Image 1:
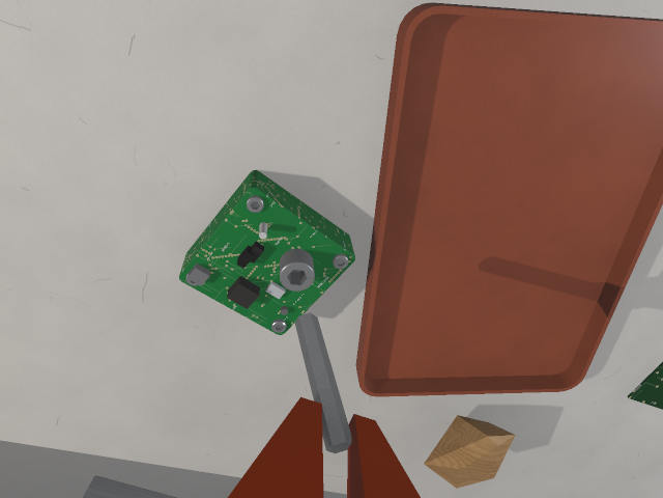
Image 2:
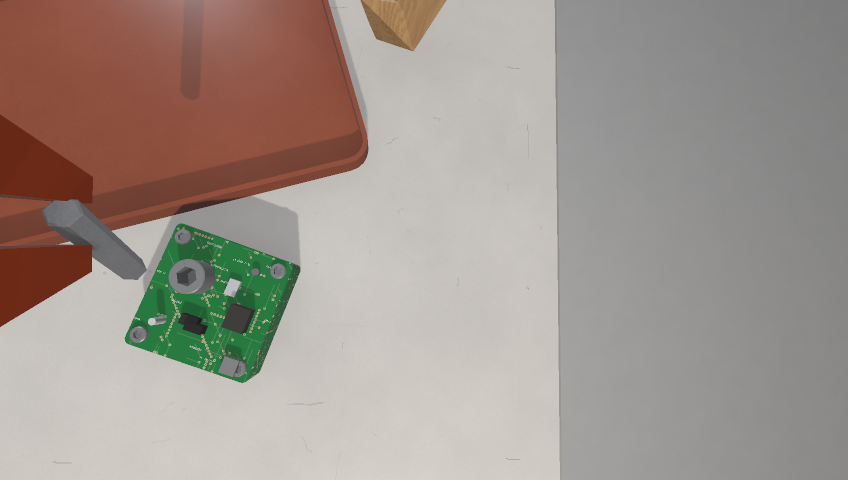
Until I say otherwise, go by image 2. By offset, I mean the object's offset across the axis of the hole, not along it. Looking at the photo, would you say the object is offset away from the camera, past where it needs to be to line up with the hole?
Yes
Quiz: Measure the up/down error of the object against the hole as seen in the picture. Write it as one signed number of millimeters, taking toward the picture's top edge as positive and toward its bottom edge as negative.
+0.8 mm
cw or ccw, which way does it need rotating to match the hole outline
cw
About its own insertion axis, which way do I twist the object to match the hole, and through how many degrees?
Clockwise, through 19 degrees.
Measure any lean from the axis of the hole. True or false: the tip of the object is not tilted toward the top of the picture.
True
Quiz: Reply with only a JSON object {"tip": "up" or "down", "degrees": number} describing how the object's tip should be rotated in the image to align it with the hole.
{"tip": "up", "degrees": 15}
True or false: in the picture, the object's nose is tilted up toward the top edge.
False
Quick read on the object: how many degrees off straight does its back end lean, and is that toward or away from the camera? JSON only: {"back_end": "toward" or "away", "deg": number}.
{"back_end": "toward", "deg": 10}
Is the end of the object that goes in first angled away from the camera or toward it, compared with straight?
away
